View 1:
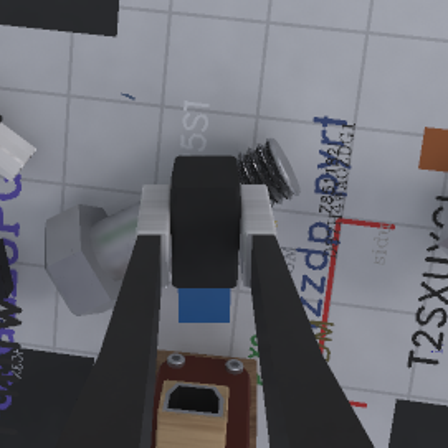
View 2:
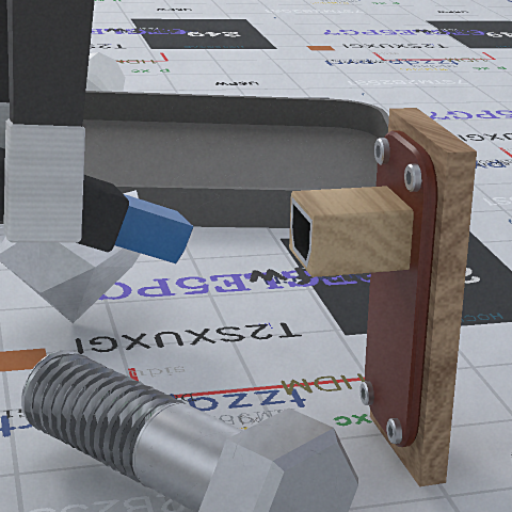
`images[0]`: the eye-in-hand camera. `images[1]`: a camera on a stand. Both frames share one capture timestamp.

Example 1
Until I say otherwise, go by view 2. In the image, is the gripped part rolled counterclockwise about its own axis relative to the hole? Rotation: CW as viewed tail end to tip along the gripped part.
Yes
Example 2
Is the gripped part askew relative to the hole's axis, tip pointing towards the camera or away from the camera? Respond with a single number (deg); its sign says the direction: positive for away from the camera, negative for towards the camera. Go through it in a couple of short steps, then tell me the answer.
If it were straight, the gripped part would be seen about 79° from end-on
It's seen about 71° from end-on
Its tail end leans 79 - 71 = 8° towards the camera, so its tip points away from the camera
Final answer: 8
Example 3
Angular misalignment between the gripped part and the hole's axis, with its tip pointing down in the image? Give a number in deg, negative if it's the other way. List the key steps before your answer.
Tip at [178, 238]
30 mm back along its center line: [39, 195]
If it were straight, that would be at [31, 248]
The difference has a component of 51.5 px up in the image
At about 5.0 px/mm, that's 51.5 / 5.0 = 10.3 mm
Its tail end leans asin(10.3 / 30) = 20° that way, so its tip points down in the image
Final answer: 20
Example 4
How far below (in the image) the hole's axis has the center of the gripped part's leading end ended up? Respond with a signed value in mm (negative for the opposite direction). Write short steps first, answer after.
Tip at [178, 238], hole at [301, 233]
Gap along the axis ≈ 26.5 mm
Pushed straight in, it lands at [299, 230]
Its miss has a component of 2.8 px up in the image
Scale that way ≈ 4.59 px/mm
Offset = 2.8 / 4.59 = 0.6 mm
Final answer: -0.6
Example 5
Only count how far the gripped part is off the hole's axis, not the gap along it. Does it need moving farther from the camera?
No.
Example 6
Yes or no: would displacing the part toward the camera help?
Yes
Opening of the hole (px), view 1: [194, 399]
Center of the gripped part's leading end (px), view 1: [203, 308]
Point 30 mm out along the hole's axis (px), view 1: [200, 295]
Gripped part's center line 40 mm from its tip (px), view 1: [205, 194]
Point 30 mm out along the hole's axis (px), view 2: [163, 242]
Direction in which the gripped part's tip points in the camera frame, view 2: [0.83, 0.26, 0.50]
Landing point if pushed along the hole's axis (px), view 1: [197, 400]
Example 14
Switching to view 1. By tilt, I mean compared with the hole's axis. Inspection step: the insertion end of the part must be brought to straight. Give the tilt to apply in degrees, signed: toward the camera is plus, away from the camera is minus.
22°
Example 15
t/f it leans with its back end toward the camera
true
